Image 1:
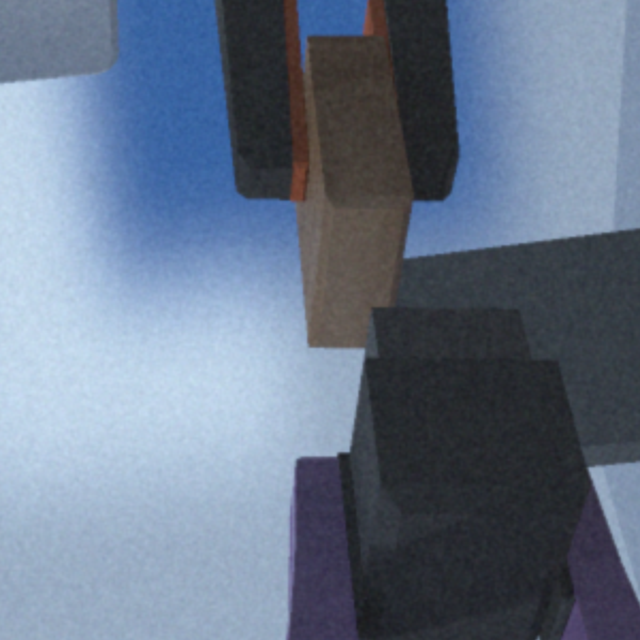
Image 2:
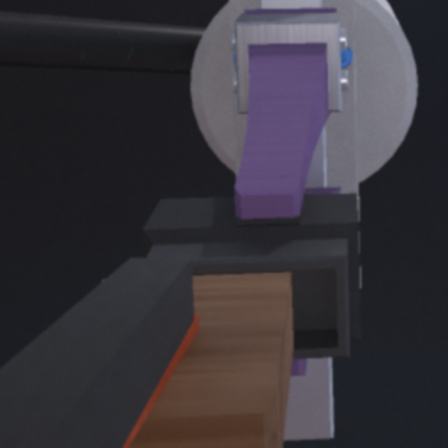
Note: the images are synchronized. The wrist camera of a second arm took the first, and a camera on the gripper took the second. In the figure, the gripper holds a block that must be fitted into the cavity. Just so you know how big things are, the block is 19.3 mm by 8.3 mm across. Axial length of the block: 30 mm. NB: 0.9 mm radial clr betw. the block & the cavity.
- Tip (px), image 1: x=359, y=281
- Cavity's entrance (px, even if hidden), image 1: x=425, y=402
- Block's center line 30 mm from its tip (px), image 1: x=336, y=110
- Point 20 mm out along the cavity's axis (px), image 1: x=402, y=266
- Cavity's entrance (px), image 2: x=248, y=311
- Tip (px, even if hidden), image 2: x=200, y=310
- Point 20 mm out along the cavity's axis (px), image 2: x=231, y=387
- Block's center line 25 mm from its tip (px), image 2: x=161, y=424
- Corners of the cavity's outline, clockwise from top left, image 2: x=156, y=274, x=336, y=267, x=338, y=347, x=160, y=355
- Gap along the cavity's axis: 13.0 mm
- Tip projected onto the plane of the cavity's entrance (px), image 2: x=214, y=268
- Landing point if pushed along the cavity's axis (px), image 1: x=371, y=373

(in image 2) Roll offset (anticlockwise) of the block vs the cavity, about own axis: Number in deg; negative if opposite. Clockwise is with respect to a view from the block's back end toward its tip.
0

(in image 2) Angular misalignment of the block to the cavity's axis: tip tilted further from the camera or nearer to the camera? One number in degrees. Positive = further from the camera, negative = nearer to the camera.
0

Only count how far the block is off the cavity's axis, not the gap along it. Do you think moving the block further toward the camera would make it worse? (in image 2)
Yes

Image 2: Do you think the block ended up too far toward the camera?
Yes

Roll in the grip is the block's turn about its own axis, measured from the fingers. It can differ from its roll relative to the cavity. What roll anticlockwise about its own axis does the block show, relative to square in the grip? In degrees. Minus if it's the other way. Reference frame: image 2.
0

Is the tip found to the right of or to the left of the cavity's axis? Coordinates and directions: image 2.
Left

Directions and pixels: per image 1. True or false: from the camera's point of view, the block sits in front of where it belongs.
True

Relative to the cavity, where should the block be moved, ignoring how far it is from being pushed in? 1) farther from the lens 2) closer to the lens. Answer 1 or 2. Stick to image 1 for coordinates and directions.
1
